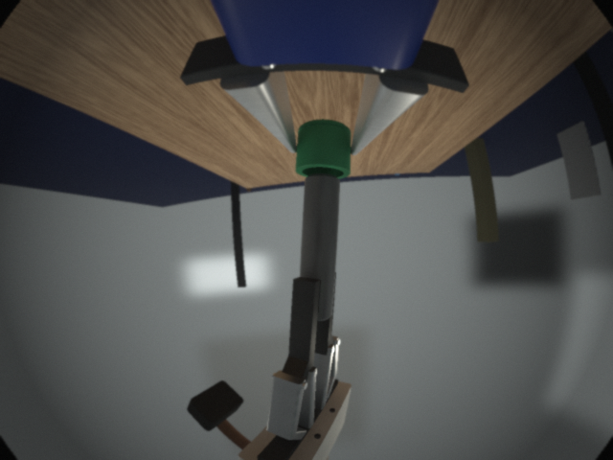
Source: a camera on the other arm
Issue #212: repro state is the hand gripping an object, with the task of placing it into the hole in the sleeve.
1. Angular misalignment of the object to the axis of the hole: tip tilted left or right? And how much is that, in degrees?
0 degrees
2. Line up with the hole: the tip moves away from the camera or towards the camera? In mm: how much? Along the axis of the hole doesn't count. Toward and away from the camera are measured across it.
Hard to tell from this view: somewhere between 7 mm towards and 4 mm away. I'd look again from closer, or from another side.
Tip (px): [322, 177]
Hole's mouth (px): [322, 173]
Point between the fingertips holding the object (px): [317, 275]
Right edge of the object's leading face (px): [337, 178]
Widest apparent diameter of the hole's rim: 42 px
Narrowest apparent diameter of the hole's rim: 11 px
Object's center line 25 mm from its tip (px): [320, 215]
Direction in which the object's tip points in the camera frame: [0.06, -1.00, 0.01]
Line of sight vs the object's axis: 76 degrees
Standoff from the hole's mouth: 3 mm
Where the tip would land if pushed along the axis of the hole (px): [322, 173]
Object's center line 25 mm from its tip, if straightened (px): [320, 215]
